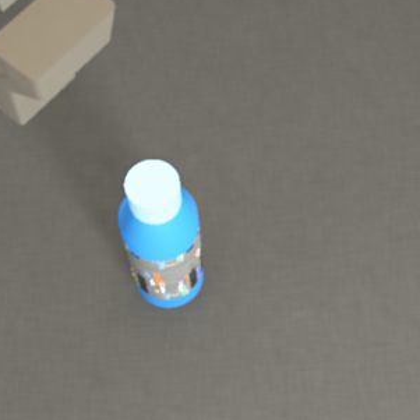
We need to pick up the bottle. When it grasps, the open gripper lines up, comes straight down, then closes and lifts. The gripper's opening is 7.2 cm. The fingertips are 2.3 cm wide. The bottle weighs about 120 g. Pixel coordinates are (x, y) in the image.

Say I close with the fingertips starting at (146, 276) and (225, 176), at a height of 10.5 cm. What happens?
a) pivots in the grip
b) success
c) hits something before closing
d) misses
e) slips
e
